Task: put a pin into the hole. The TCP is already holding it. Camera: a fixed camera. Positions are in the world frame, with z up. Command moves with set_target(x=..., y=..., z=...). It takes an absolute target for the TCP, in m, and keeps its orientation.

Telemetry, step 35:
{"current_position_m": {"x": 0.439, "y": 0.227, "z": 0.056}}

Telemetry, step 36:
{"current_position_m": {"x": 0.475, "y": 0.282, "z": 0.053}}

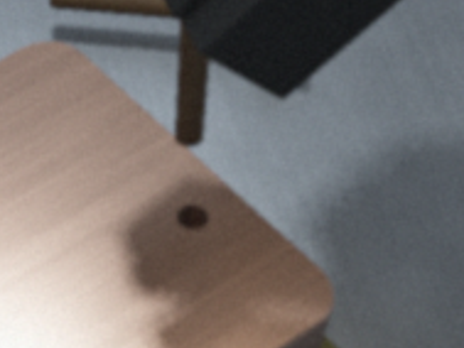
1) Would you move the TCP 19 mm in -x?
set_target(x=0.456, y=0.282, z=0.053)
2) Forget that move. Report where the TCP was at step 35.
{"x": 0.439, "y": 0.227, "z": 0.056}
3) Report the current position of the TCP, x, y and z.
{"x": 0.475, "y": 0.282, "z": 0.053}
